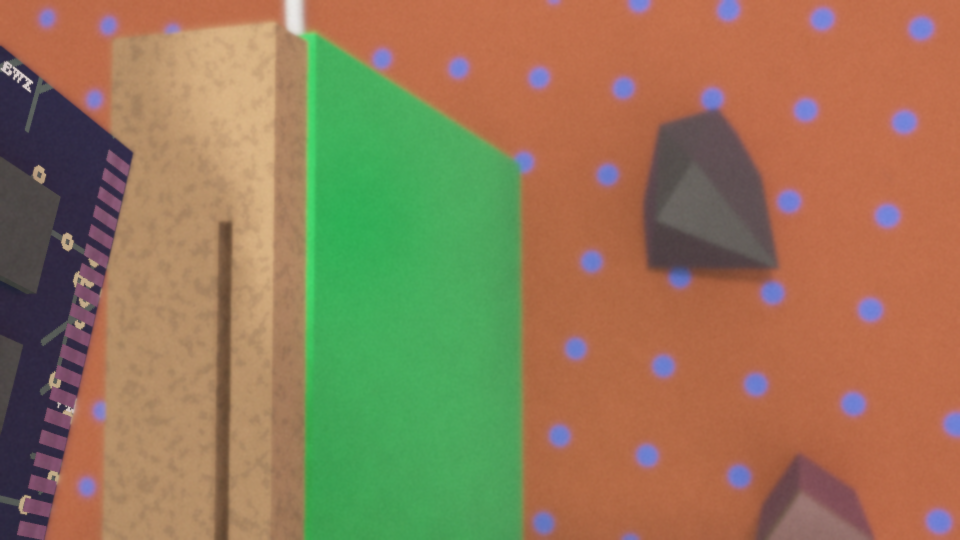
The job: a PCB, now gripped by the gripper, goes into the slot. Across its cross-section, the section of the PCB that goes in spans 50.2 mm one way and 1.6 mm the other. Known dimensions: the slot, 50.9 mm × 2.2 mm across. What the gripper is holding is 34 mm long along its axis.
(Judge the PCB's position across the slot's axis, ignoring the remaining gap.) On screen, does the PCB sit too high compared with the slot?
Yes

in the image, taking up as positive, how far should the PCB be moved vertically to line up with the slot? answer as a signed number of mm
-2 mm

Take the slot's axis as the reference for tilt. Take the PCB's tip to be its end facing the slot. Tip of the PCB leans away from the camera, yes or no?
Yes

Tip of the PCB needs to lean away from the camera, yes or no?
No

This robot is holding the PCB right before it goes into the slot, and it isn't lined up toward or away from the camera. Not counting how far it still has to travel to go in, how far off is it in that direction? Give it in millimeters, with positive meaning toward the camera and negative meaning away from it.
+13 mm

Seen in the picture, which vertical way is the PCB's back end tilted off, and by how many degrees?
Up, 17.2°
